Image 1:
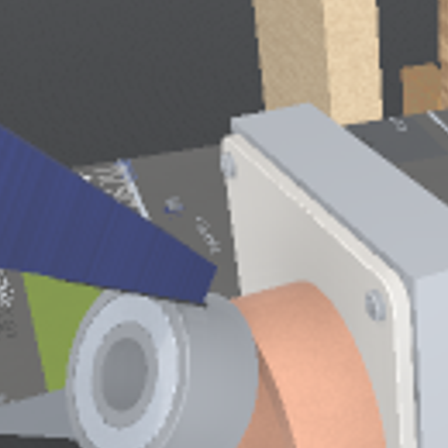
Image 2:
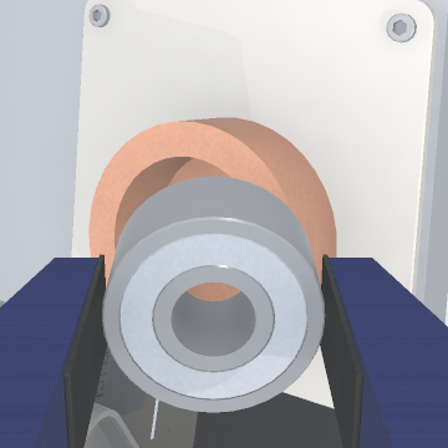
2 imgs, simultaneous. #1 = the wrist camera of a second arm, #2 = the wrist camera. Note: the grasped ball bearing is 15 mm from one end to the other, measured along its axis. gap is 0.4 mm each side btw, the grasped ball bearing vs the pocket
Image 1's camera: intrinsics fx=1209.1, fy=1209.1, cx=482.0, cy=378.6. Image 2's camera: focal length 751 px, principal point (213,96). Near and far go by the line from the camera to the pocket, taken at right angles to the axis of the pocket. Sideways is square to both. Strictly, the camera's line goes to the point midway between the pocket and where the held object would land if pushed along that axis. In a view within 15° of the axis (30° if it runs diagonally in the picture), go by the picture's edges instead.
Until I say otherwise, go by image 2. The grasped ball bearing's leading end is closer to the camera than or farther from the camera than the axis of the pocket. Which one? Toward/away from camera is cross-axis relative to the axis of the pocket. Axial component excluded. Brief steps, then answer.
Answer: Image 2: leading end at (213,268), pocket at (185,247)
Image 1: leading end at (194,383), pocket at (253,423)
Let g be the gap along the axis, d the offset away from image 2's camera, and s the offset downward in image 2
s ≈ 5.2 mm
In image 2 it looks -3.4 mm out along the axis: 0.59 g + 0.81 d - 0.02 s = -3.4
In image 1 it looks 7.8 mm out along the axis: 0.97 g + 0.03 d - 0.24 s = 7.8
Solving: g = 9.7 mm, d = -11.1 mm
Final answer: Closer
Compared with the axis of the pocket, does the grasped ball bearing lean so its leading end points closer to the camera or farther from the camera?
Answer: Farther
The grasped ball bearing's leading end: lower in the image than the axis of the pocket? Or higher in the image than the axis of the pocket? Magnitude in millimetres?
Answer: Lower, 5.2 mm
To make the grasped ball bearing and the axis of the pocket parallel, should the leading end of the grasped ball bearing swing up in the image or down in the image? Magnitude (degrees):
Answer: Down, 26 degrees
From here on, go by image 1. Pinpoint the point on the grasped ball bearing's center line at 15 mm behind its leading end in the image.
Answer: (125,374)
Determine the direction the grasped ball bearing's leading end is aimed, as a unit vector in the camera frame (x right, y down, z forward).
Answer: [0.60, 0.10, 0.80]
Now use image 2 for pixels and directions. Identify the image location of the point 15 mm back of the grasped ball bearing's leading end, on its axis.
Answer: (213,318)
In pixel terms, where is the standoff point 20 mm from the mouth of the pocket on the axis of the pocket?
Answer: (118,270)
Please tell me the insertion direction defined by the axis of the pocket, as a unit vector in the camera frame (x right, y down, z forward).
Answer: [0.52, -0.02, 0.85]
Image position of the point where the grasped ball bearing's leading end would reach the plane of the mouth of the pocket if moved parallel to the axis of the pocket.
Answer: (241,256)
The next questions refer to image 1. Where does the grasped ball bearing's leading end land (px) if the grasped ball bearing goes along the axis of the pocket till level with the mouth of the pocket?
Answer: (244,368)
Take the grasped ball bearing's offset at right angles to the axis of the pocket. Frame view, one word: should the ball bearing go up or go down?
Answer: down
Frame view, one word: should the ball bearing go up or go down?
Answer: down
